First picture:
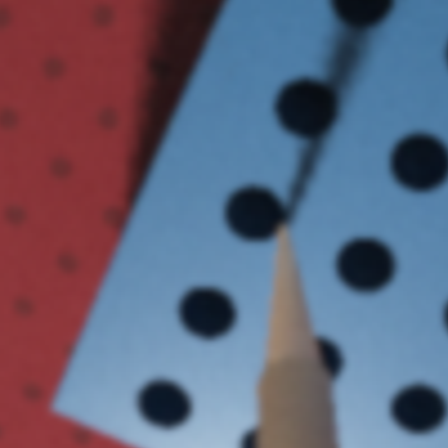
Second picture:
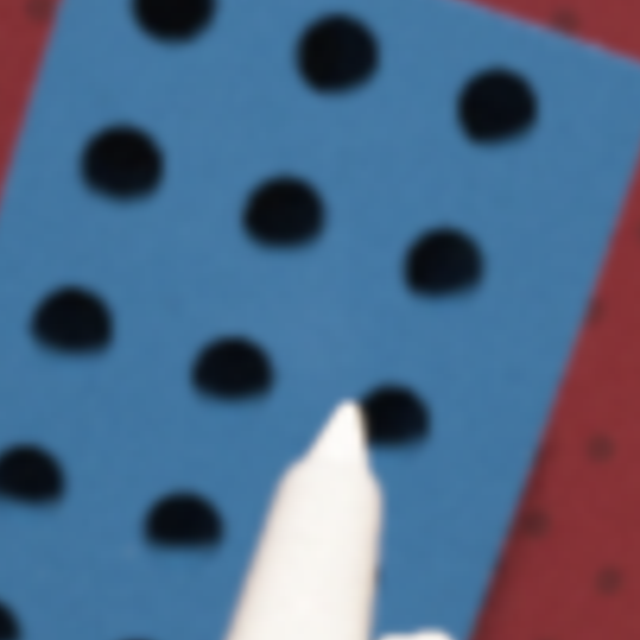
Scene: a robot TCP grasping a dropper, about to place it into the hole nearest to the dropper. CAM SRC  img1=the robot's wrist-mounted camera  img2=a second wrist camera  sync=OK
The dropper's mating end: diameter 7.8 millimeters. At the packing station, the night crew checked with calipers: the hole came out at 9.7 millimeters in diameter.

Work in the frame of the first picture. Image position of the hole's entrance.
[254, 214]

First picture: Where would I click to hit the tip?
[284, 229]

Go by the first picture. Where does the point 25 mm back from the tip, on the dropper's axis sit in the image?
[289, 304]

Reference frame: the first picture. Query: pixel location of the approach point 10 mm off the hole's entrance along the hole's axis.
[246, 238]

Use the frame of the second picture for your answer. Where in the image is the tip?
[348, 410]

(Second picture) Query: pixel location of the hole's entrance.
[390, 424]

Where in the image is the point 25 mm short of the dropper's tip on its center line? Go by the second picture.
[339, 456]

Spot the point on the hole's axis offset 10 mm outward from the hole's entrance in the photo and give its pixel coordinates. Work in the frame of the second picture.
[401, 445]

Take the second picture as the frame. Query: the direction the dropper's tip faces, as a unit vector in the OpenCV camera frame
[0.07, -0.20, 0.98]

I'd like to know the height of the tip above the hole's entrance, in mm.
0.3 mm

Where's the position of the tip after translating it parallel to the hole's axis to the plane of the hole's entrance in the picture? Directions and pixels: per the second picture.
[348, 410]

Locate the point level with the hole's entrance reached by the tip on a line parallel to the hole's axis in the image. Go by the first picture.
[284, 229]

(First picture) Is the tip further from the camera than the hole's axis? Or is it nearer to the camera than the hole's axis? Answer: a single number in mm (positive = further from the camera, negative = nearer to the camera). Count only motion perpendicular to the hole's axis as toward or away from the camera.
0.9

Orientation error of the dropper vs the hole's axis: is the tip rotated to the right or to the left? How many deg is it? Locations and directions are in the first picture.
left, 8.2 deg

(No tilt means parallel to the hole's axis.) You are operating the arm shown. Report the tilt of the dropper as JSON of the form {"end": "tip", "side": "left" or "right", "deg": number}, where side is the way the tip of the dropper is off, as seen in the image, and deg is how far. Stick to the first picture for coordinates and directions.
{"end": "tip", "side": "left", "deg": 8.2}
